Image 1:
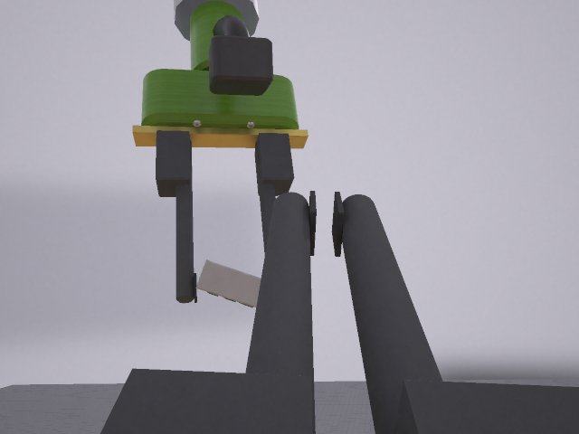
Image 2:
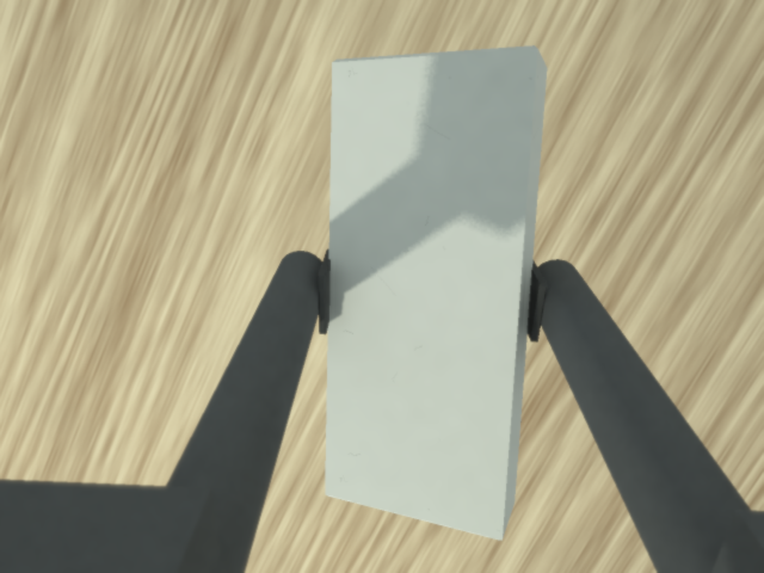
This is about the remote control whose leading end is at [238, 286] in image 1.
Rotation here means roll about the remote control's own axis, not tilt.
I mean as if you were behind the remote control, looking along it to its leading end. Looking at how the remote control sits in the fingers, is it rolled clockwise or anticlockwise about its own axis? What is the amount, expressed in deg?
Anticlockwise, 21 deg
